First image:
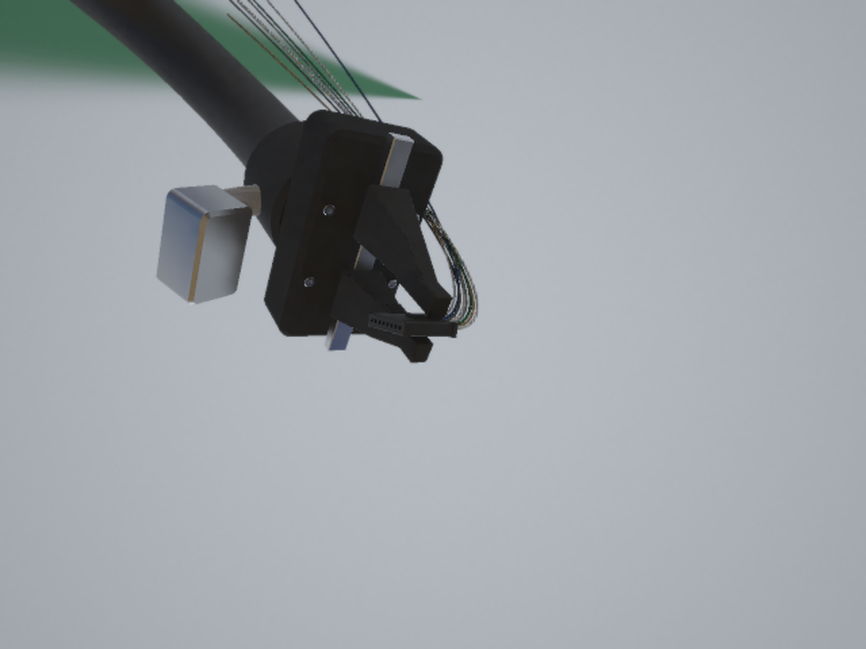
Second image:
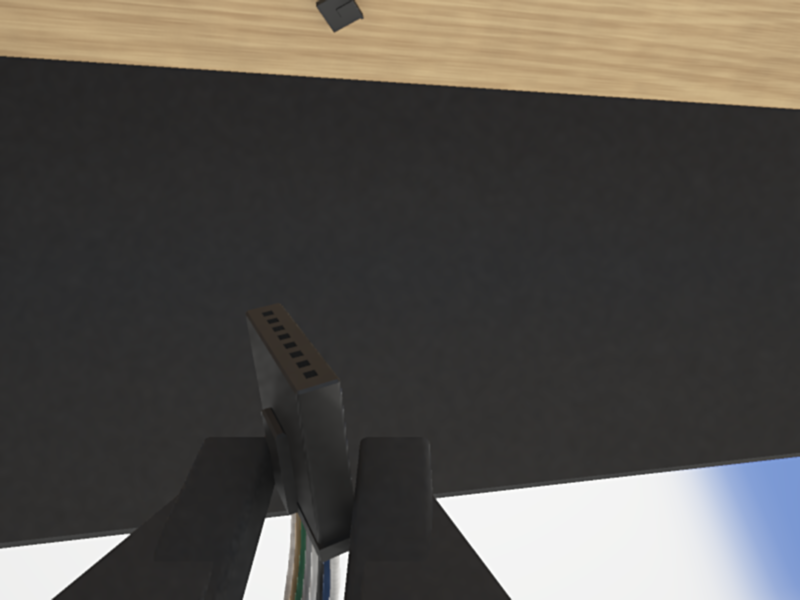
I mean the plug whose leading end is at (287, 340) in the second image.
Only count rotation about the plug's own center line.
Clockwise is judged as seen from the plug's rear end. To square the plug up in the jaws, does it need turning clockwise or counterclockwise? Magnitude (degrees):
27° counterclockwise
